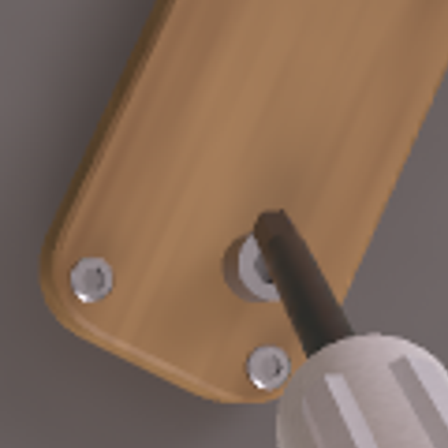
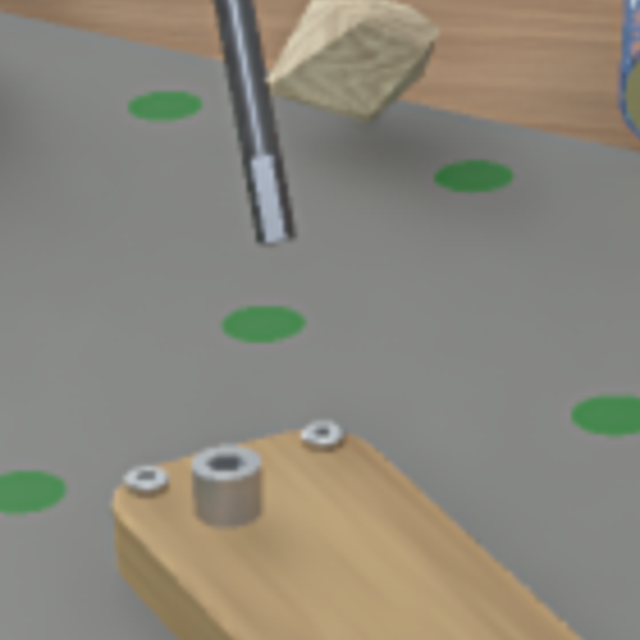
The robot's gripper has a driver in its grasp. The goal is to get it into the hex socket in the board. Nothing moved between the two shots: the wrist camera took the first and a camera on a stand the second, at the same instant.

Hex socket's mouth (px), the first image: [273, 264]
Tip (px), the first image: [273, 228]
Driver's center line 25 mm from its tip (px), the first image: [308, 299]
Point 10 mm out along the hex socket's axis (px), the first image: [301, 259]
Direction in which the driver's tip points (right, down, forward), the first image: [-0.01, -0.28, 0.96]
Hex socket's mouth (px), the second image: [226, 462]
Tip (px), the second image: [277, 241]
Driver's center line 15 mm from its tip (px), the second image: [253, 112]
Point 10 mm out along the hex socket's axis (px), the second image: [222, 387]
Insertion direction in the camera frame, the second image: [0.06, 0.82, 0.57]
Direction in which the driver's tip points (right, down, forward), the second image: [0.19, 0.95, 0.24]
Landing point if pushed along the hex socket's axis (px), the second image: [284, 440]
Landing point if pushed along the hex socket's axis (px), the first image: [203, 244]

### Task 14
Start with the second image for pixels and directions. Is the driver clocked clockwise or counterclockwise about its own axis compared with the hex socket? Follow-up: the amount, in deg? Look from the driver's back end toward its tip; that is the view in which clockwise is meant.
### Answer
5 deg counterclockwise

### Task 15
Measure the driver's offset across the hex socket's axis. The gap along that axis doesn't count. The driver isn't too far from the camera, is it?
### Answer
Yes, it is.

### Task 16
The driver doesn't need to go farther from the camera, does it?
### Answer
No, it doesn't.

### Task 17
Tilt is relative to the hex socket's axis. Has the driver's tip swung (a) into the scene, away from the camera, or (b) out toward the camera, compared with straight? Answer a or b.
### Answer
b

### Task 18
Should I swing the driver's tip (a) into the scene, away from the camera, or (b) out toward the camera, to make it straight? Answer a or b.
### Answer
a

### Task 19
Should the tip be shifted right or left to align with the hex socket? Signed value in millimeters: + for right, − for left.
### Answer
-7.1

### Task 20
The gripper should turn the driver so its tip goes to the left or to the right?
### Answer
So the tip goes to the left.

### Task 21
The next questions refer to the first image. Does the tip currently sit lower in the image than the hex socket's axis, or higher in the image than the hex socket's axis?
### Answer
Higher

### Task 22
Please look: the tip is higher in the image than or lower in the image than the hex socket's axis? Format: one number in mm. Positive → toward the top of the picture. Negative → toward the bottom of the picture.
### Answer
3.8
